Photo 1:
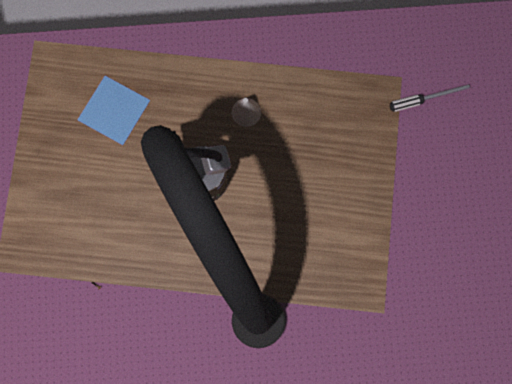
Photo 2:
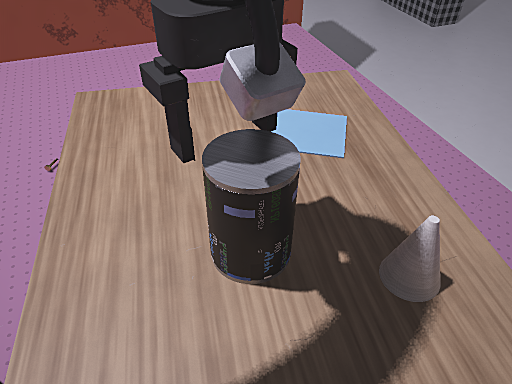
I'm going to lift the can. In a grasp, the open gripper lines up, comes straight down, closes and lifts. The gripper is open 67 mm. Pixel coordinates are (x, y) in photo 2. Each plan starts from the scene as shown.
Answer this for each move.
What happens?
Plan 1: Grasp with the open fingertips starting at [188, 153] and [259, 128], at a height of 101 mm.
It slips out as the fingers close.
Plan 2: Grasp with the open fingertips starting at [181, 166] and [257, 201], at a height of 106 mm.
It slips out as the fingers close.
